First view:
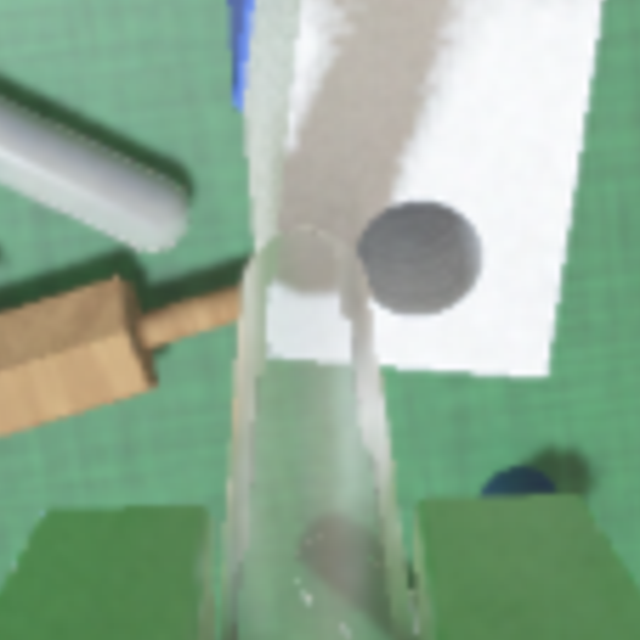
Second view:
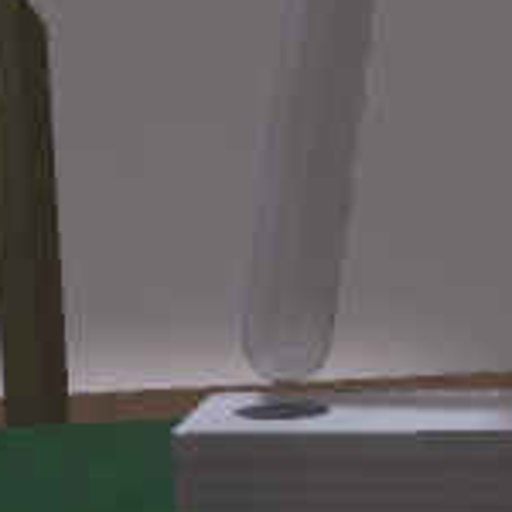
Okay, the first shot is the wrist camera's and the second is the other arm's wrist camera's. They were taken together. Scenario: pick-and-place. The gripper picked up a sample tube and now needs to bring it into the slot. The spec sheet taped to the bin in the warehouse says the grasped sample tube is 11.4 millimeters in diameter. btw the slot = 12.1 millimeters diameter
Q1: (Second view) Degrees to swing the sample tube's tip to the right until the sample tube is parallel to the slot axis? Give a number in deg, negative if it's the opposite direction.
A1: 10
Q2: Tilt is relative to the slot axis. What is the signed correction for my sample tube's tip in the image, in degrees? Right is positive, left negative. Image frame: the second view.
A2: 10°
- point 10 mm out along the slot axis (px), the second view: (279,330)
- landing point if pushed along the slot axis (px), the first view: (303,265)
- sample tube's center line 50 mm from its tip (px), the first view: (311,489)
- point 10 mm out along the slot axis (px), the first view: (431,309)
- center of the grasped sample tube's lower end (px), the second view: (280,381)
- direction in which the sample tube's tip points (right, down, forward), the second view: [-0.12, 0.98, 0.14]
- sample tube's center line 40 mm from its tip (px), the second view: (322,69)
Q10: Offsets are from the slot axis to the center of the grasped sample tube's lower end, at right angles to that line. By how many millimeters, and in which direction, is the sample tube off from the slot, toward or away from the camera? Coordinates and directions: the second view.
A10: 10.7 mm away from the camera
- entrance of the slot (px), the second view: (282,411)
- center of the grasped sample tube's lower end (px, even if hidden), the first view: (304,274)
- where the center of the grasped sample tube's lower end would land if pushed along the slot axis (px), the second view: (281,396)
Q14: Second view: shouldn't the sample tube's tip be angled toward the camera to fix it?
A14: no
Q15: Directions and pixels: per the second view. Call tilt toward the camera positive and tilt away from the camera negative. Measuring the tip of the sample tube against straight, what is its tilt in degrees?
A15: +2°
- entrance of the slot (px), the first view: (419,259)
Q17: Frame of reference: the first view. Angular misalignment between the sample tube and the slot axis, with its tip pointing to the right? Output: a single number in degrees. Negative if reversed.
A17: 1
